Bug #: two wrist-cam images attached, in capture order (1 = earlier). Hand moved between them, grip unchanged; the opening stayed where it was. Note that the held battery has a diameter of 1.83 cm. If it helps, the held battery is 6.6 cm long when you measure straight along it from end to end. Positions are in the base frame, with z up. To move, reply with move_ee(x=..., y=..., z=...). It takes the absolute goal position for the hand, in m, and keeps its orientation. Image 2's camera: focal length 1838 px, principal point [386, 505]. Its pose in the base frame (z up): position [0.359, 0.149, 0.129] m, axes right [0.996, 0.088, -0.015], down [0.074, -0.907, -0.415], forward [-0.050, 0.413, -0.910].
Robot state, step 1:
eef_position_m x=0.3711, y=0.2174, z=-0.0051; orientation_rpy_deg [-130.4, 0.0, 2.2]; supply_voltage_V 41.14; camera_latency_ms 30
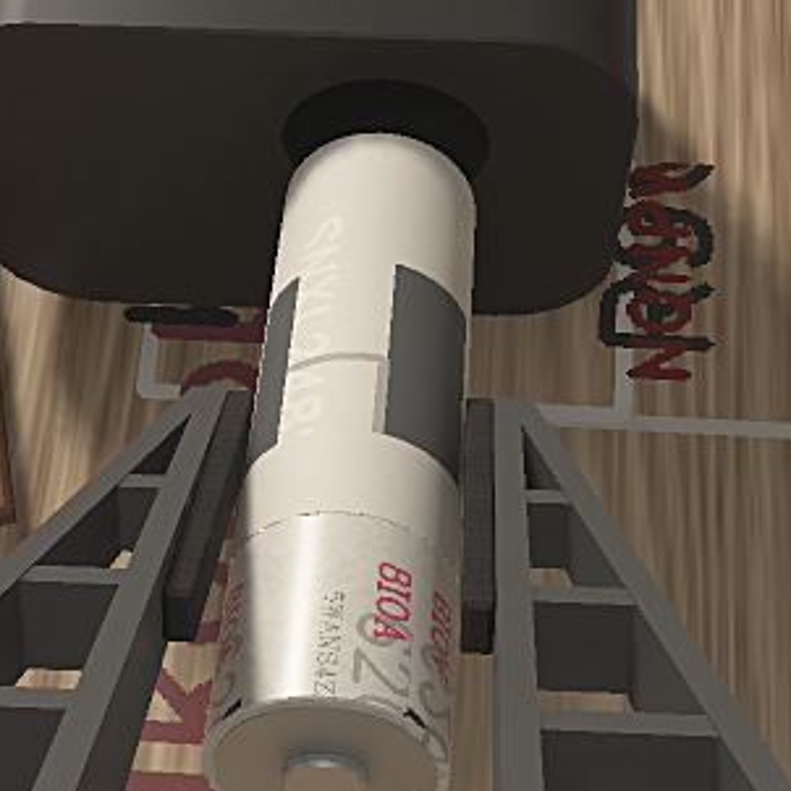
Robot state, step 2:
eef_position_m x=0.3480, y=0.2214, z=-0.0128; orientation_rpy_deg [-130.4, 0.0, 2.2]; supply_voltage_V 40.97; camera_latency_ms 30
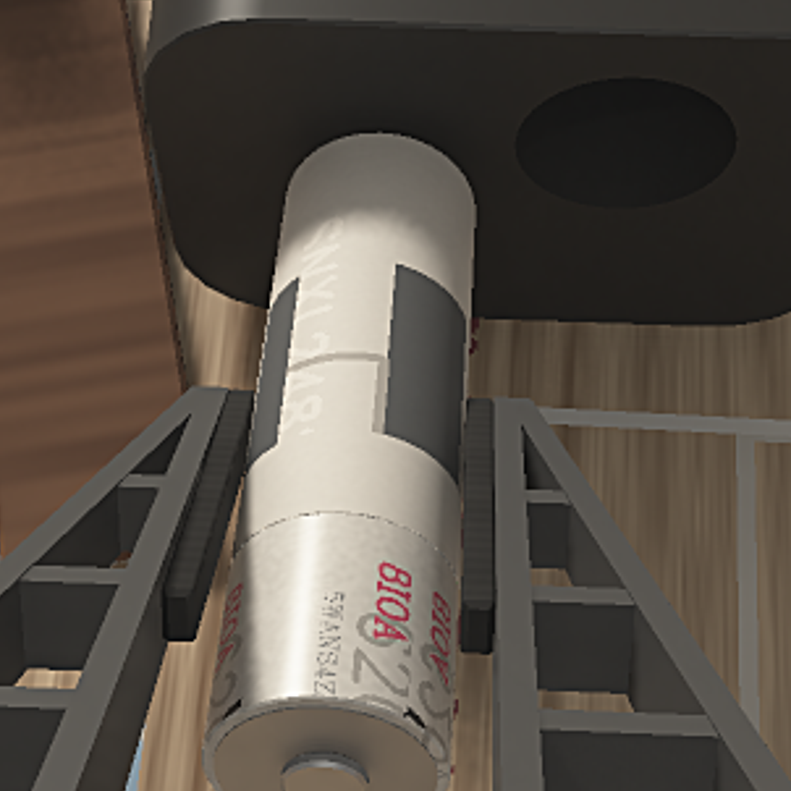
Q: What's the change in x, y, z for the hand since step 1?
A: x=-0.0231, y=0.0040, z=-0.0077
